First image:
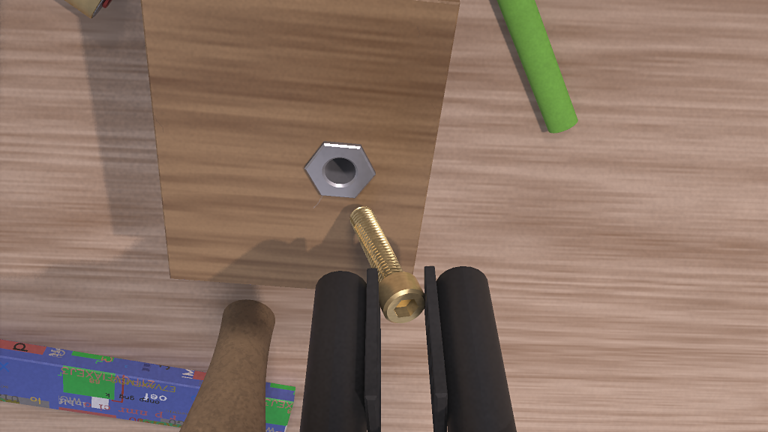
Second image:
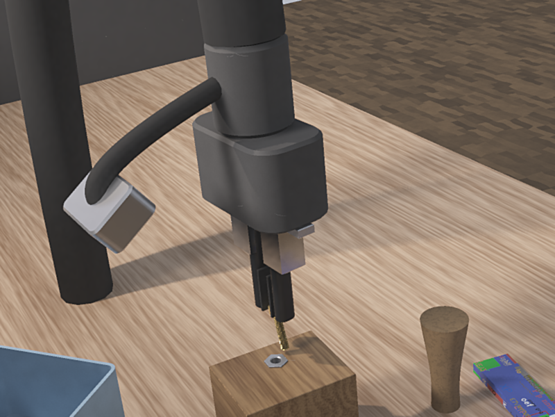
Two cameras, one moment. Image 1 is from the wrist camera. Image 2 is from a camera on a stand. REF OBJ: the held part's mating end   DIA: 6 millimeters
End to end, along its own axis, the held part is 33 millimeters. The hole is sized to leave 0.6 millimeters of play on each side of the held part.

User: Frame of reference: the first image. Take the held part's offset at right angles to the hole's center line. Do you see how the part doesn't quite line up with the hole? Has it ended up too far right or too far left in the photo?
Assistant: It's ended up too far right.
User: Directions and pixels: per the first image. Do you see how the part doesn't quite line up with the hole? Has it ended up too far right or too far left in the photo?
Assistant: It's ended up too far right.
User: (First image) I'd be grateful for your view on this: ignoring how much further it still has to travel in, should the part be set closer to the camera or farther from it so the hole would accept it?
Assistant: closer
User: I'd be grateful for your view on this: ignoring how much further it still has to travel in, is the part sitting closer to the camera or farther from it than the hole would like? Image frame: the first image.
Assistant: farther
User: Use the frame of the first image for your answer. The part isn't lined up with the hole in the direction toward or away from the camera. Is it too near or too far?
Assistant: Too far
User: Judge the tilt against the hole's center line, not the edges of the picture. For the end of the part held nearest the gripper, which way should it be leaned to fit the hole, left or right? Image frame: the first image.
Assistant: left
